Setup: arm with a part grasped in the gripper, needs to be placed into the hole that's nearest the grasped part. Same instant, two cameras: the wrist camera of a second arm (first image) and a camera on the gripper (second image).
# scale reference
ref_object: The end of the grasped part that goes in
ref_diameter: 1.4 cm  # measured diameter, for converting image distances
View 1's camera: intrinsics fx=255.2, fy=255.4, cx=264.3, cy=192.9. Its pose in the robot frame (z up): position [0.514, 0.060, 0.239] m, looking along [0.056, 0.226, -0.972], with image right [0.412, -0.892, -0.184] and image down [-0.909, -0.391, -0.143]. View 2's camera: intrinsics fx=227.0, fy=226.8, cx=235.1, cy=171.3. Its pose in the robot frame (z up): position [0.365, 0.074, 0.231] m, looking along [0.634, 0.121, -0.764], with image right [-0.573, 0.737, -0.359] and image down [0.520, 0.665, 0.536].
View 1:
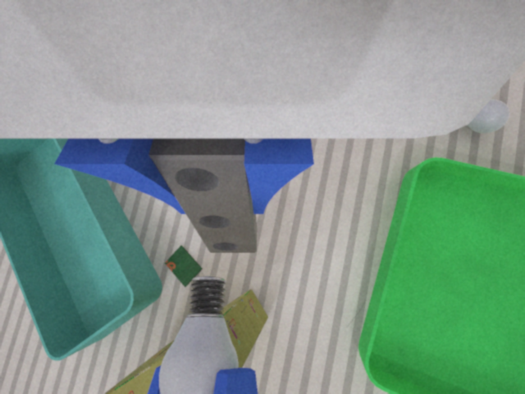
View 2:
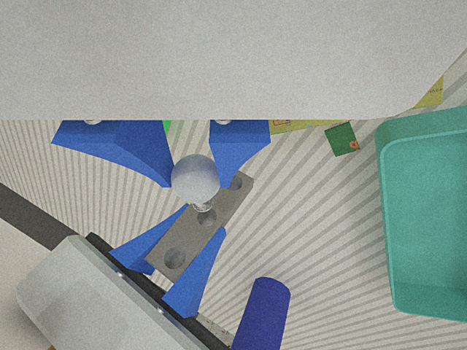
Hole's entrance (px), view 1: (215, 222)
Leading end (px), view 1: (209, 279)
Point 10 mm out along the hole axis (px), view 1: (212, 243)
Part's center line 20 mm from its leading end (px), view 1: (203, 336)
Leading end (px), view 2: (203, 202)
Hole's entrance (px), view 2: (206, 216)
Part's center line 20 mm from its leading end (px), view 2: (199, 187)
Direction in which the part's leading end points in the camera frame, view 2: [-0.01, 0.54, 0.84]
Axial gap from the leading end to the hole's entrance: 25.0 mm
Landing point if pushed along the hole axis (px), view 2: (206, 216)
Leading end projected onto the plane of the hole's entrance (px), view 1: (215, 222)
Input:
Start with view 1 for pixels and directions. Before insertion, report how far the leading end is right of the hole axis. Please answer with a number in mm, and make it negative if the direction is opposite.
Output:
0.0
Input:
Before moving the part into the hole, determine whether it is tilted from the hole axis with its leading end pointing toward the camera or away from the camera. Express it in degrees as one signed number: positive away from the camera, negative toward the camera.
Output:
0
